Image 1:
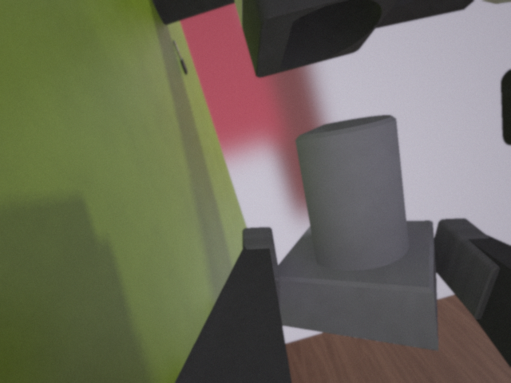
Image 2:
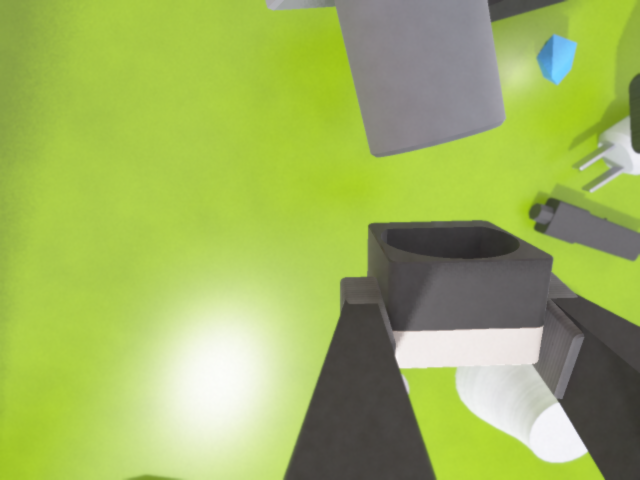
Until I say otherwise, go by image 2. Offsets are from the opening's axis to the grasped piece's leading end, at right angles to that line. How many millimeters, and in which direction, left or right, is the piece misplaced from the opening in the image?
4.7 mm, left
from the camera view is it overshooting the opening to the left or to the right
to the left
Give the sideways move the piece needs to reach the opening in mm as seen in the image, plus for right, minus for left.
+4.7 mm
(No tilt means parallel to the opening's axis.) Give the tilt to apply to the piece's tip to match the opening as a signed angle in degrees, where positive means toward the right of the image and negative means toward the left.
-14°
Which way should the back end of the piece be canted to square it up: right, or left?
It should be canted right.
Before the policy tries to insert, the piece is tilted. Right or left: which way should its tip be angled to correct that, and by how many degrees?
Left, 14 degrees
